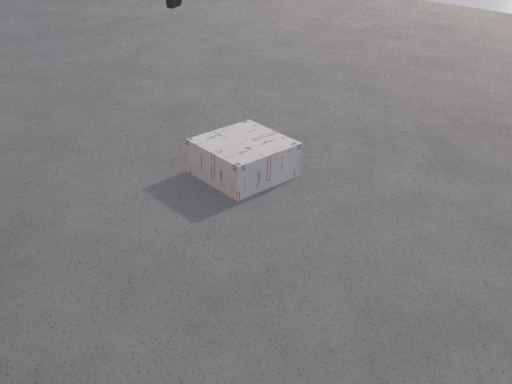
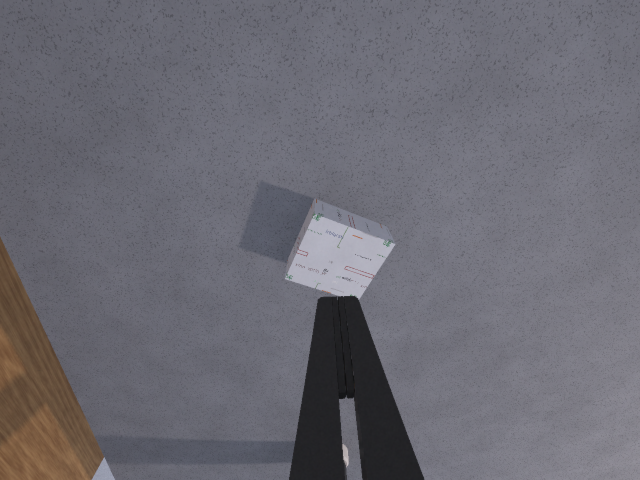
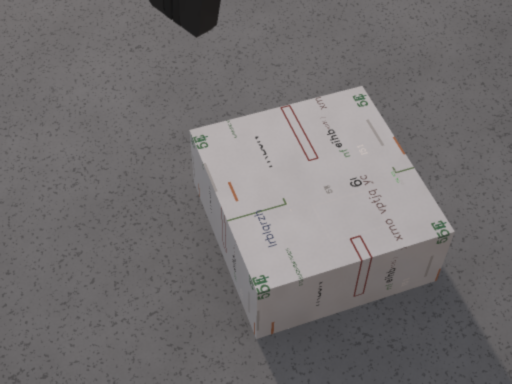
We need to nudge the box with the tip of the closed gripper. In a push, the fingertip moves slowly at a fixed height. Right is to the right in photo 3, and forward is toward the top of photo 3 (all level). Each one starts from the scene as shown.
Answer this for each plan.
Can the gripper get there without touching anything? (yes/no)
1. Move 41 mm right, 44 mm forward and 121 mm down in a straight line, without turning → no
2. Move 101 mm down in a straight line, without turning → yes
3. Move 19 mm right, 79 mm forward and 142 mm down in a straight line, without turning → no
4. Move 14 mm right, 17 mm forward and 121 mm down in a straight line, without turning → no
